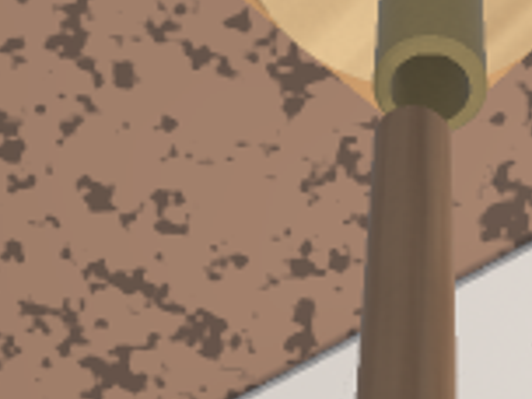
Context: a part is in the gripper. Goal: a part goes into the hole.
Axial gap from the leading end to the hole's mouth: 6 mm
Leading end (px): (412, 139)
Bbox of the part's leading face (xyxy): [373, 105, 452, 172]
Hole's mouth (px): (430, 88)
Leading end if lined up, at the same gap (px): (429, 133)
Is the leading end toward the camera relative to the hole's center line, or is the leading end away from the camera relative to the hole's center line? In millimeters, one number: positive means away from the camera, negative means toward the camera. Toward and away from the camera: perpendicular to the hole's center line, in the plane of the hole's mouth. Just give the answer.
1
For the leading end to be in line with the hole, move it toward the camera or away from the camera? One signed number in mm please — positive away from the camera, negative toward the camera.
-1
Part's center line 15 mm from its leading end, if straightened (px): (409, 272)
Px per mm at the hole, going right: 12.6
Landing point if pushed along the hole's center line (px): (414, 94)
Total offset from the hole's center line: 1 mm
